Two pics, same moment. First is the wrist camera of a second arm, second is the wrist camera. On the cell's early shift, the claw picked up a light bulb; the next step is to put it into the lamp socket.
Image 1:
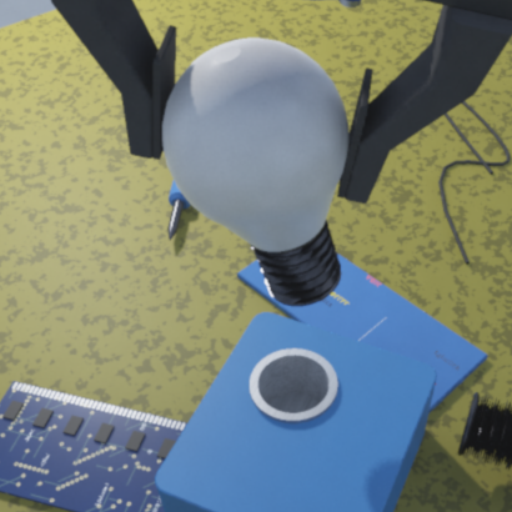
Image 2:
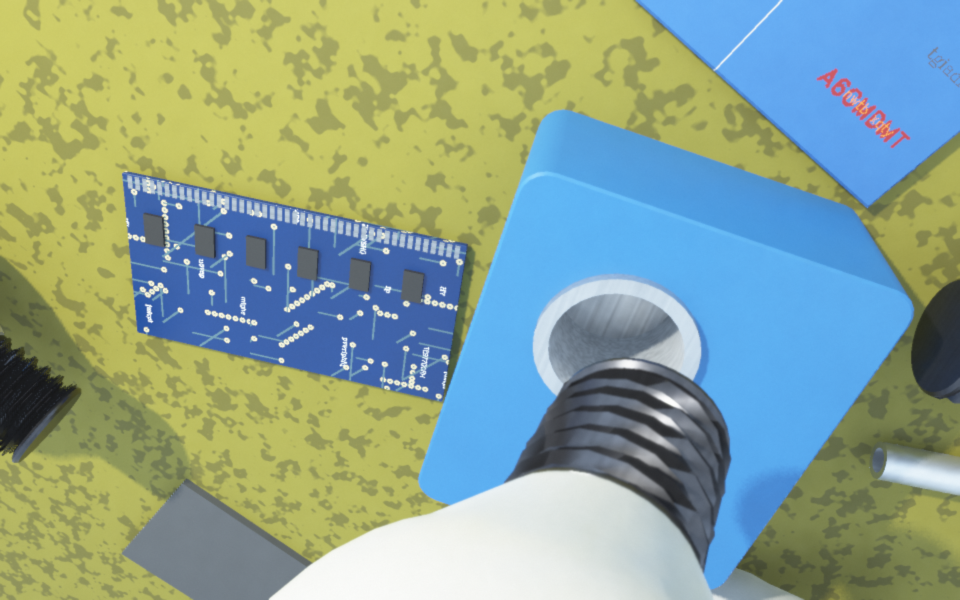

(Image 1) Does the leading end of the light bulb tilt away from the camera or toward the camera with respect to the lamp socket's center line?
toward
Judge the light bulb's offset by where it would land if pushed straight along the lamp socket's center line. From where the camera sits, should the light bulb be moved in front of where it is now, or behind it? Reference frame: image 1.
in front
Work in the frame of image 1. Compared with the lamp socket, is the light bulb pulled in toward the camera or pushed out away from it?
Pushed out
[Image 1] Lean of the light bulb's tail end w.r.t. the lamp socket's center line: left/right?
left
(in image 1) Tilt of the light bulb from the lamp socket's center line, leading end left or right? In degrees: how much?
right, 13.7°
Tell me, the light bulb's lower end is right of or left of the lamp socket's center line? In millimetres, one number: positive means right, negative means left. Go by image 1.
+5.0
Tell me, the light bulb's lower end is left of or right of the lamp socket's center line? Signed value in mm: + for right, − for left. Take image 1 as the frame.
+5.0
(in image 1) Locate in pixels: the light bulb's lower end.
x=305, y=280
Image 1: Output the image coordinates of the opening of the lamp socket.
x=293, y=383
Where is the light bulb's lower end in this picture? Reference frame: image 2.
x=640, y=430
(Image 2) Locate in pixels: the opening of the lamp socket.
x=615, y=352
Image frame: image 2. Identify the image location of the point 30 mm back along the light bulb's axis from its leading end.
x=577, y=587
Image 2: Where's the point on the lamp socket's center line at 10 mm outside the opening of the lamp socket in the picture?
x=614, y=381
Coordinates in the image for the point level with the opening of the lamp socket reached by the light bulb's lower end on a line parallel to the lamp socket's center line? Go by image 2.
x=637, y=292
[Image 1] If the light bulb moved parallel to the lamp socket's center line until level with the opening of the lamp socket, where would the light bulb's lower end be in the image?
x=306, y=354
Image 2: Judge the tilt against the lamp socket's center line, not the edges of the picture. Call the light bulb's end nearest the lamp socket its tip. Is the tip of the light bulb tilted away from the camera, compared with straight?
Yes
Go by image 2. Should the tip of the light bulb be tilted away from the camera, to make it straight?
No
